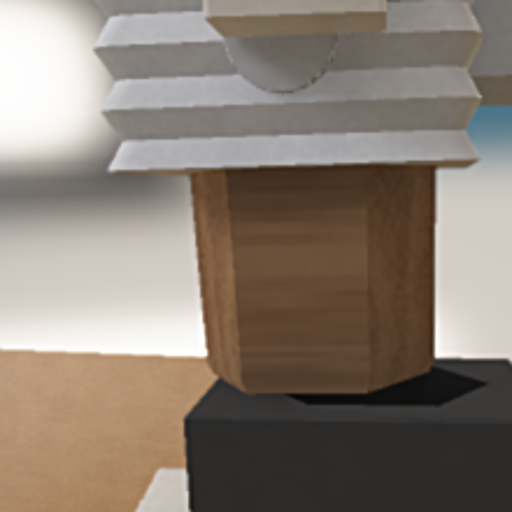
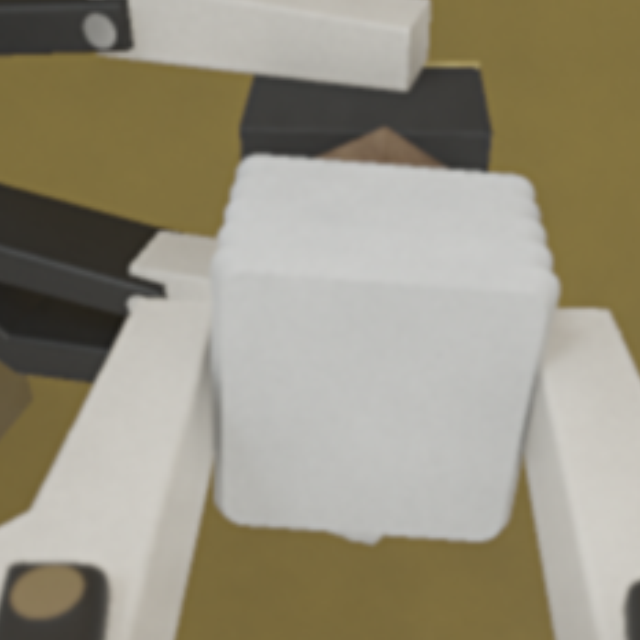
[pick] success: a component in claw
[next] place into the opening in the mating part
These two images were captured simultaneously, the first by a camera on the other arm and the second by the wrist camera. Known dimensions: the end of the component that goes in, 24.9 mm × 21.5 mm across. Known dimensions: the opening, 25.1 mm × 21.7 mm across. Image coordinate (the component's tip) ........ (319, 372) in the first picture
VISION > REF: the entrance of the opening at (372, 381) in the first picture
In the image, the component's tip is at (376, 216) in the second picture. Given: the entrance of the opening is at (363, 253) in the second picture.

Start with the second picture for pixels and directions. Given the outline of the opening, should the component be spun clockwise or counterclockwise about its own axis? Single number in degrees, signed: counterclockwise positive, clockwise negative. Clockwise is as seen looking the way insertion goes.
4
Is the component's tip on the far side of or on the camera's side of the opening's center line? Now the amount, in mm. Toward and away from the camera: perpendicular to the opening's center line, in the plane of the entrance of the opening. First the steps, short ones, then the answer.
The second picture: tip at (376, 216), opening at (363, 253)
The first picture: tip at (319, 372), opening at (372, 381)
Let g be the gap along the axis, d the offset away from the second picture's camera, and s the offset to the right in the second picture
s ≈ 1.5 mm
In the second picture it looks -4.6 mm out along the axis: 0.52 g + 0.86 d - 0.01 s = -4.6
In the first picture it looks 0.9 mm out along the axis: 0.98 g + 0.21 s = 0.9
Solving: g = 0.6 mm, d = -5.7 mm
Final answer: 5.7 mm to the camera's side
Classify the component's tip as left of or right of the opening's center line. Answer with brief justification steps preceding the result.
Tip at (376, 216), opening at (363, 253)
Gap along the axis ≈ 0.6 mm
Pushed straight in, it lands at (376, 214)
Its miss has a component of 11.8 px right
Scale that way ≈ 7.72 px/mm
Offset = 11.8 / 7.72 = 1.5 mm
Final answer: Right
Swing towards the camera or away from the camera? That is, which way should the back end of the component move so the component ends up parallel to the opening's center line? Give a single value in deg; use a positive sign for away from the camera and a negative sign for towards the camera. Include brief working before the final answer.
Tip at (376, 216)
30 mm back along its center line: (373, 350)
If it were straight, that would be at (373, 359)
The difference has a component of 8.8 px towards the camera
At about 7.8 px/mm, that's 8.8 / 7.8 = 1.1 mm
Its back end leans asin(1.1 / 30) = 2° that way, so its tip points away from the camera
Final answer: 2
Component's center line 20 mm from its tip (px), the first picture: (311, 173)
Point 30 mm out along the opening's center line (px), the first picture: (378, 66)
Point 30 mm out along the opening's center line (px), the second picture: (358, 398)
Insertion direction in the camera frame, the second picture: [0.02, -0.61, 0.79]
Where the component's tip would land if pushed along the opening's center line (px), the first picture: (319, 377)
